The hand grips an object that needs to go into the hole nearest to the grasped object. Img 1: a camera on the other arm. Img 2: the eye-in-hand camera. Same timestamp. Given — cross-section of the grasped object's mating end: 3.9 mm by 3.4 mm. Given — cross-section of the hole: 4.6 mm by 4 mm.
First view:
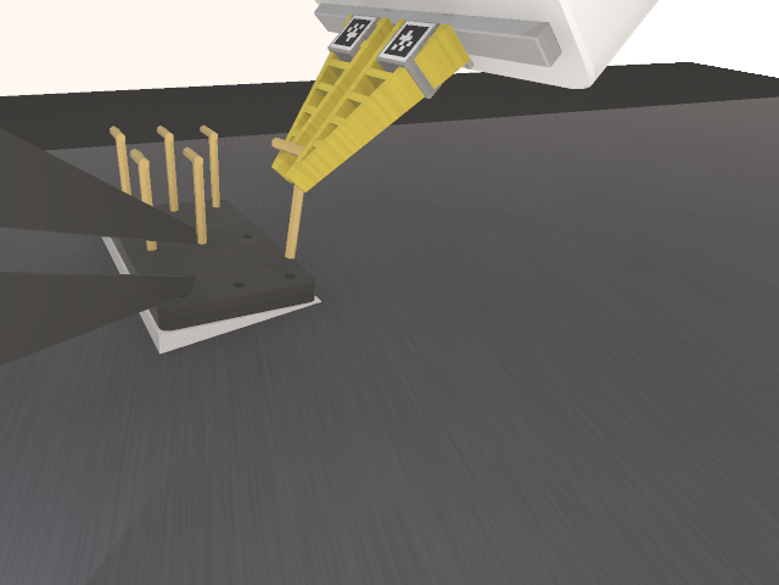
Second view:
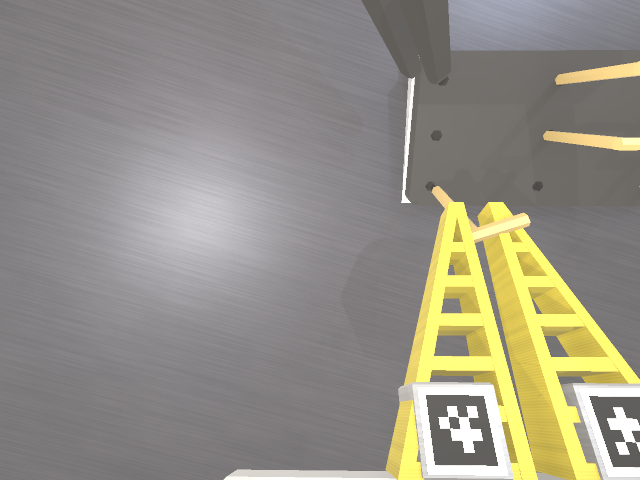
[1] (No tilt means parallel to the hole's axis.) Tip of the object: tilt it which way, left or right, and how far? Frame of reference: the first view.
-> 6° to the right

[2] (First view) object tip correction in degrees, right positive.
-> 6

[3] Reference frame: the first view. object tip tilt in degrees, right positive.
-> -6

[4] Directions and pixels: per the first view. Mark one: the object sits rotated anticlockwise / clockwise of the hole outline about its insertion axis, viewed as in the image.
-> anticlockwise
